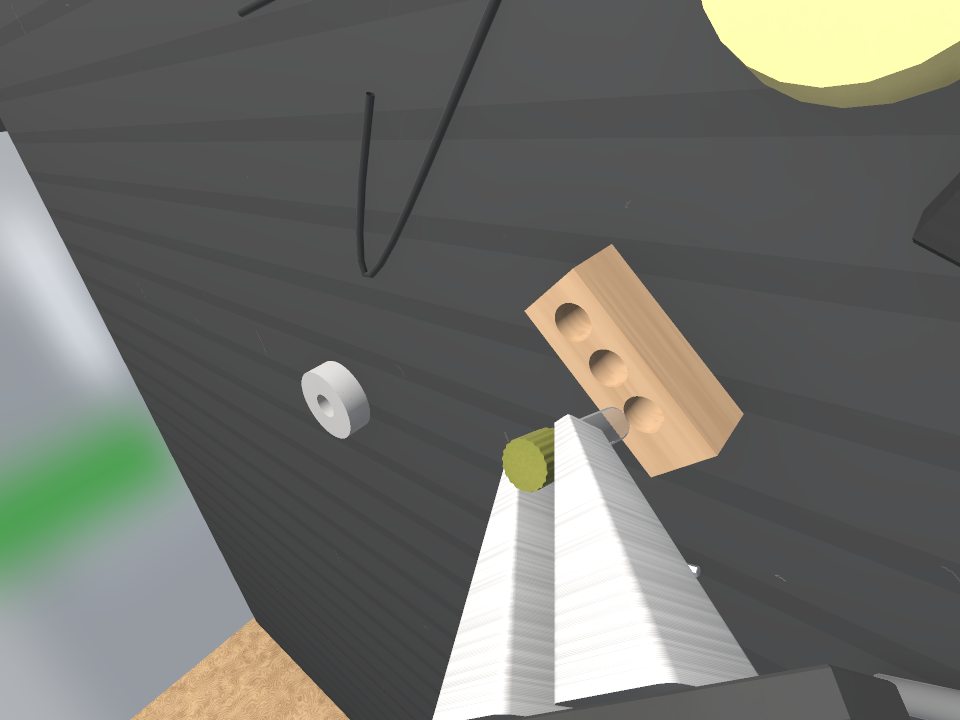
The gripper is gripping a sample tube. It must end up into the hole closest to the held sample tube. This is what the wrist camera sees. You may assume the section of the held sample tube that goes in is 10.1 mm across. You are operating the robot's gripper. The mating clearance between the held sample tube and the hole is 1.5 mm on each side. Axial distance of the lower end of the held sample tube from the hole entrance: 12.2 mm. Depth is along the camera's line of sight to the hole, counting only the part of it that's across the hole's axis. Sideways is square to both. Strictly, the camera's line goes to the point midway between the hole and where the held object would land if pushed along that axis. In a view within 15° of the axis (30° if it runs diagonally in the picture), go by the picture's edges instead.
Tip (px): [614, 423]
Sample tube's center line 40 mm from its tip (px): [537, 459]
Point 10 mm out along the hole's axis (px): [628, 432]
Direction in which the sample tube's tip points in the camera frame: [0.64, -0.12, 0.76]
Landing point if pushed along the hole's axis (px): [633, 402]
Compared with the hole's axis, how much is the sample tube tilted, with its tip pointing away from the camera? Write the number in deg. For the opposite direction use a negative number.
17
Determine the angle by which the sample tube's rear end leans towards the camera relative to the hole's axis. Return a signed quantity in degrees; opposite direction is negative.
17
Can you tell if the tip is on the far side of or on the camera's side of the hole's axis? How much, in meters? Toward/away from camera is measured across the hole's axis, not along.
Camera's side, 0.0012 m
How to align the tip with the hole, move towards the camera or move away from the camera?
Away
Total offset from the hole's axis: 0.0047 m
